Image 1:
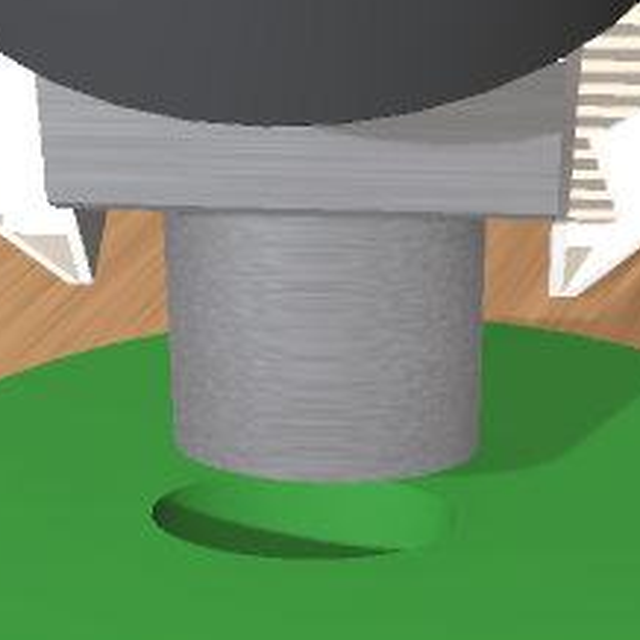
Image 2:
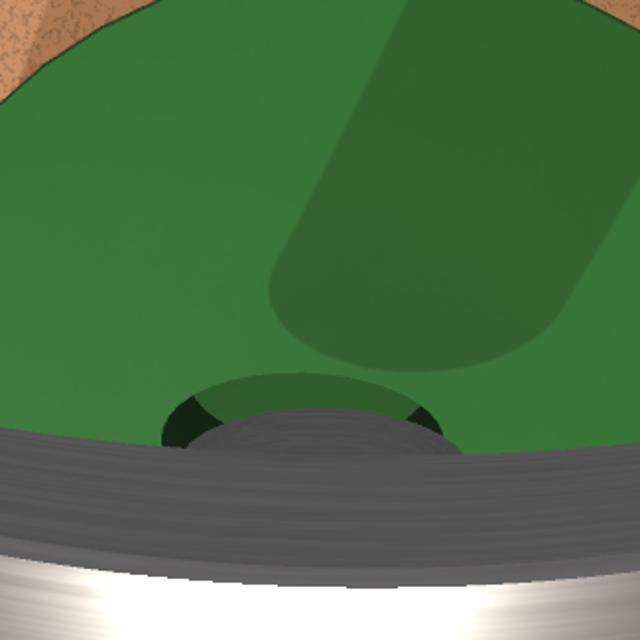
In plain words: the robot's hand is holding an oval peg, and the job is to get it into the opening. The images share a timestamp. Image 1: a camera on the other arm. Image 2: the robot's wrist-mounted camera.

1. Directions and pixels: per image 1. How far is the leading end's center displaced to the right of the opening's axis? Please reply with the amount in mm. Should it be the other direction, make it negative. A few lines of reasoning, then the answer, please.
Leading end at (325, 441), opening at (302, 514)
Gap along the axis ≈ 10.6 mm
Pushed straight in, it lands at (326, 514)
Its miss has a component of 23.3 px right
Scale that way ≈ 7.52 px/mm
Offset = 23.3 / 7.52 = 3.1 mm
Answer: 3.1

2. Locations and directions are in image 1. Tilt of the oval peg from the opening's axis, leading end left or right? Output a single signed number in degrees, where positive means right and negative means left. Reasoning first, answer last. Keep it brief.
Leading end at (325, 441)
30 mm back along its center line: (323, 216)
If it were straight, that would be at (323, 216)
The difference has a component of 0.0 px left
At about 8.21 px/mm, that's 0.0 / 8.21 = 0.0 mm
Its rear end leans asin(0.0 / 30) = 0° that way
Answer: 0
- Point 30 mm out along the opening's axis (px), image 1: (299, 299)
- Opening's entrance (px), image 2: (302, 448)
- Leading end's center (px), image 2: (323, 484)
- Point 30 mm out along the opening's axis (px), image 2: (292, 569)
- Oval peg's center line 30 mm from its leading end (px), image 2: (317, 624)
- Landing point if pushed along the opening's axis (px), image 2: (324, 447)
